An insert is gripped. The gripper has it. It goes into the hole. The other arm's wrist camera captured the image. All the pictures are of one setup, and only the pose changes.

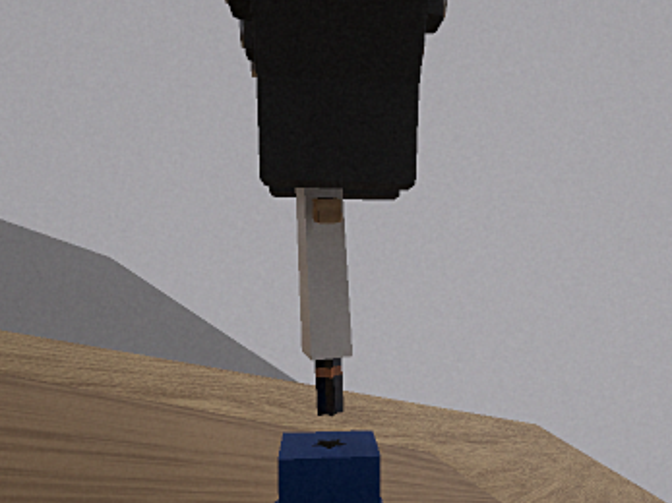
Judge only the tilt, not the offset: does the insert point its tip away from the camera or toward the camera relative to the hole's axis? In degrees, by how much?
away, 6°
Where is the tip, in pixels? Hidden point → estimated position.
(329, 412)
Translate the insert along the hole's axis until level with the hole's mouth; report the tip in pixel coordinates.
(329, 434)
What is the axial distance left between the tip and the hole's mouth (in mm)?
3.1 mm

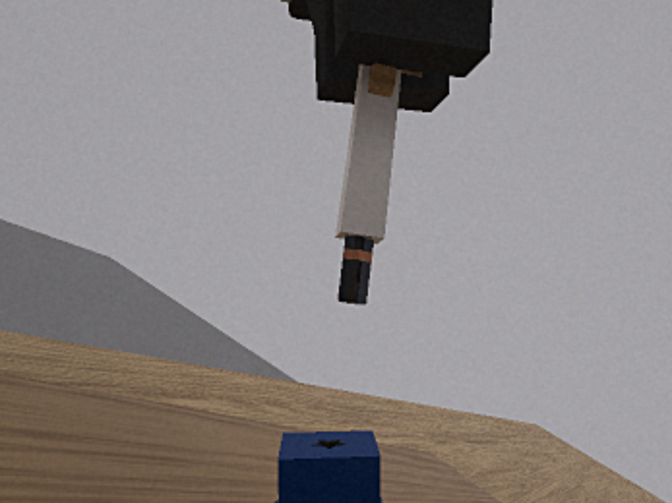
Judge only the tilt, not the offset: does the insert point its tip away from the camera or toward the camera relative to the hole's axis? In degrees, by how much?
toward, 7°
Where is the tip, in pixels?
(351, 303)
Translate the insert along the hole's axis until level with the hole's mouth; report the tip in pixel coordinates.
(351, 443)
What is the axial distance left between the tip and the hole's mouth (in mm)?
18.9 mm

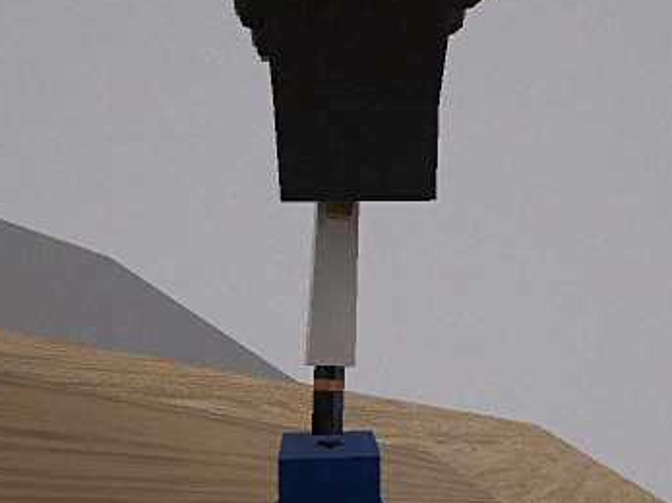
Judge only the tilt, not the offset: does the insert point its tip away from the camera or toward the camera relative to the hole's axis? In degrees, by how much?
toward, 10°
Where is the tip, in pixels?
(326, 434)
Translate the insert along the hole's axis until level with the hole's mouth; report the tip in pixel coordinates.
(326, 457)
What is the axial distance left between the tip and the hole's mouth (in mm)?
2.9 mm

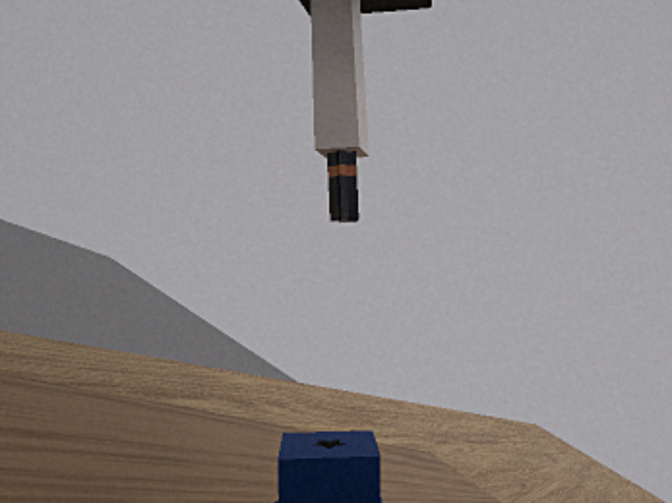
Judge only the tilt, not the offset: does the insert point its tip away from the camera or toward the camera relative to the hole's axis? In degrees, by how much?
toward, 4°
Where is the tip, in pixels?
(345, 221)
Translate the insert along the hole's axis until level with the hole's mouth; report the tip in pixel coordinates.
(346, 443)
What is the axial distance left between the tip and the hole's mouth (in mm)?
29.5 mm

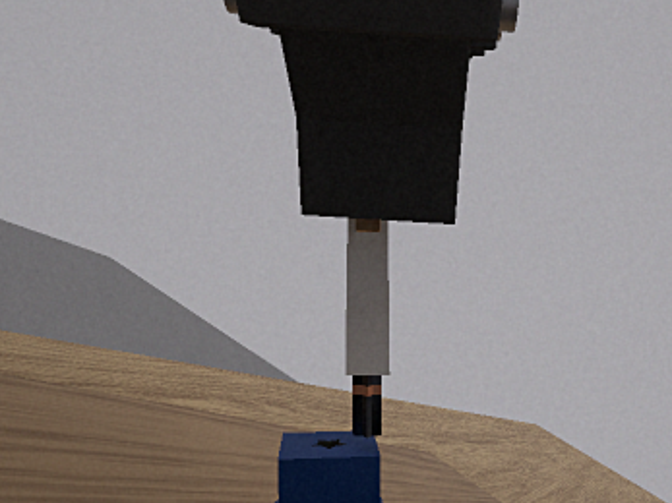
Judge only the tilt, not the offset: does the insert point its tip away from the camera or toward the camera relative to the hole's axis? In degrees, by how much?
0°
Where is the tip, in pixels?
(367, 434)
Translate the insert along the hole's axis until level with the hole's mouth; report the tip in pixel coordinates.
(367, 445)
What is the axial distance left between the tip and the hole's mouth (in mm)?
1.5 mm

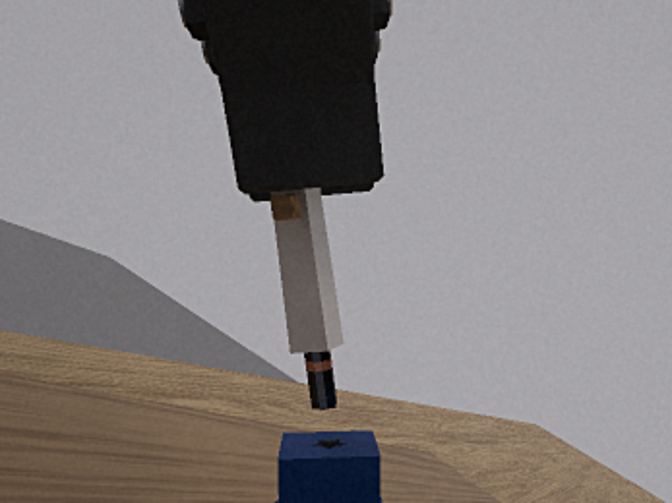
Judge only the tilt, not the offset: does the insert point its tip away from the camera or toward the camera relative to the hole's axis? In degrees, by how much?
away, 1°
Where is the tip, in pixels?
(325, 407)
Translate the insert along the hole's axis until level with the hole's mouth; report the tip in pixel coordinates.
(325, 431)
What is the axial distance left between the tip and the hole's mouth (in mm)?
3.5 mm

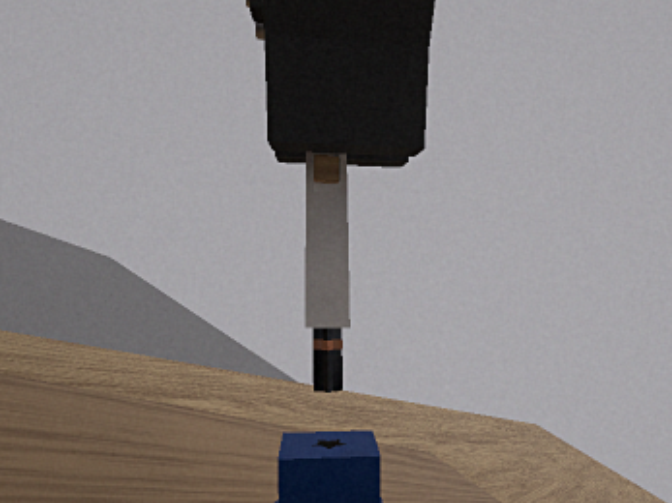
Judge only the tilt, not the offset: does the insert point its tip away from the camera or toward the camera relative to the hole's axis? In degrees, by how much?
0°
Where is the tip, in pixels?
(327, 390)
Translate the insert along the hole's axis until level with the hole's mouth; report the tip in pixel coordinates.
(328, 443)
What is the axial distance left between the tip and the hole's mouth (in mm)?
7.3 mm

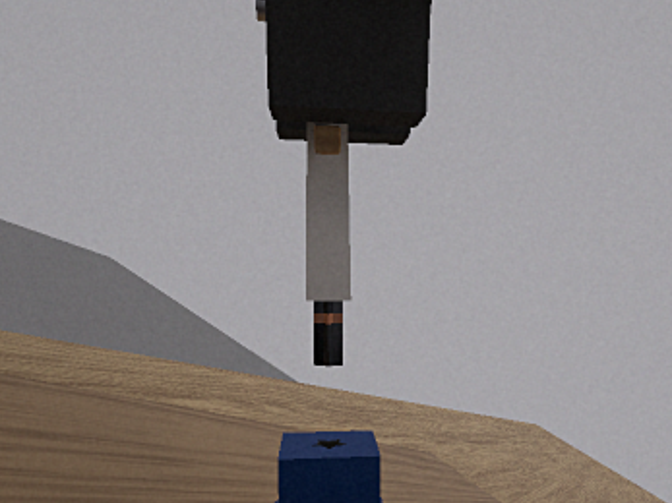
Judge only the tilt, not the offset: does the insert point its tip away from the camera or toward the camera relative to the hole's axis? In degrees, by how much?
0°
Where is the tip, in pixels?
(328, 364)
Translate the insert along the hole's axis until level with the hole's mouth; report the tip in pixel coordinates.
(329, 443)
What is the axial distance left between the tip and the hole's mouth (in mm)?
10.8 mm
